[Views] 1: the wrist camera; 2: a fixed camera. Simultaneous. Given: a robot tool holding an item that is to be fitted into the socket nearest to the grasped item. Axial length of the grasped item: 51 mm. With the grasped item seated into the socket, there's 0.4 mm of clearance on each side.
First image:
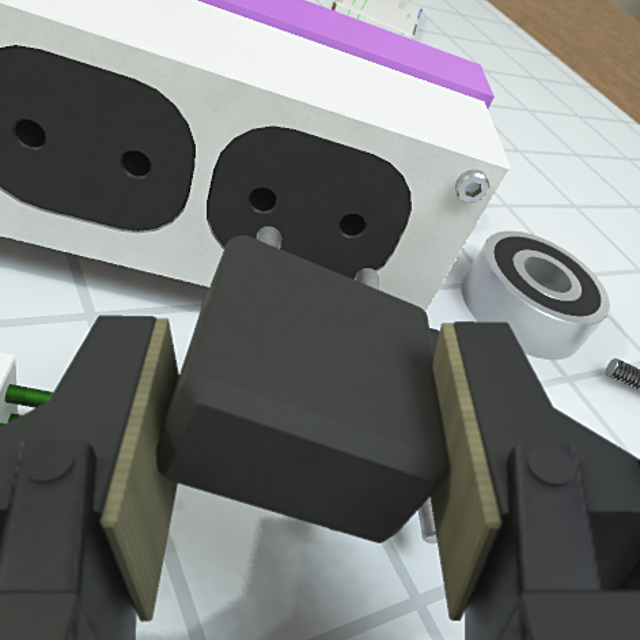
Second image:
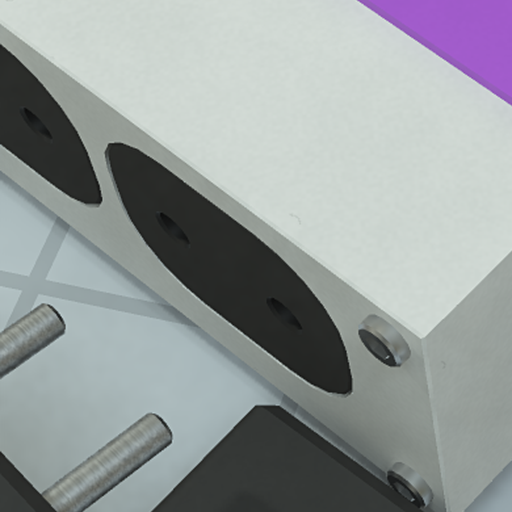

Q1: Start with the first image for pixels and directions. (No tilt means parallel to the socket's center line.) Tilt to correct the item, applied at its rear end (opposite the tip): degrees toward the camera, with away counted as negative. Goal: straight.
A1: -6°
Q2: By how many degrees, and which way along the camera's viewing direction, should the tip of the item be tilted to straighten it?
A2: 6° toward the camera
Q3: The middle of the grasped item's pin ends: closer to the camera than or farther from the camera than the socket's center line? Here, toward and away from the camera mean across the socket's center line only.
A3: closer
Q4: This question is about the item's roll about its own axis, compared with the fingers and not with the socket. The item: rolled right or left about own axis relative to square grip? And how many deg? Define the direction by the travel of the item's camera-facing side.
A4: 22° right
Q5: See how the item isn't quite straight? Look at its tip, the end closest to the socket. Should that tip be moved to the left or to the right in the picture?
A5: Left
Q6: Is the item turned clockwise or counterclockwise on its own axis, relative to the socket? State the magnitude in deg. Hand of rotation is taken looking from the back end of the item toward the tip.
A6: 6° clockwise
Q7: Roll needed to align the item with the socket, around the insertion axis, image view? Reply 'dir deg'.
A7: ccw 6
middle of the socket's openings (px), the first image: (308, 213)
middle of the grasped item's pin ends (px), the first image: (319, 257)
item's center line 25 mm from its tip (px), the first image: (311, 343)
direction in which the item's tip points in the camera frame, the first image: [0.03, -0.65, 0.76]
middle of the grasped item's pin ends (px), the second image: (109, 370)
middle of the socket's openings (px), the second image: (228, 272)
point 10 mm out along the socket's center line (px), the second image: (166, 328)
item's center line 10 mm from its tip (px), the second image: (36, 423)
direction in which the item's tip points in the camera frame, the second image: [0.67, -0.54, 0.51]
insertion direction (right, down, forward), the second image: [0.62, -0.63, 0.46]
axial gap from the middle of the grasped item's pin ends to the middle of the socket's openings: 19 mm
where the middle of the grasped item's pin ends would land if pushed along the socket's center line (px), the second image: (229, 260)
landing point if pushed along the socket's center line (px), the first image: (319, 199)
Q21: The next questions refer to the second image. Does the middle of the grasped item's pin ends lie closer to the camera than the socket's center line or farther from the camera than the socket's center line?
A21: closer
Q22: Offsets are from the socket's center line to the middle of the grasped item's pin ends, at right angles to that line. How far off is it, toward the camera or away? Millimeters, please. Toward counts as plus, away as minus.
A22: +4 mm
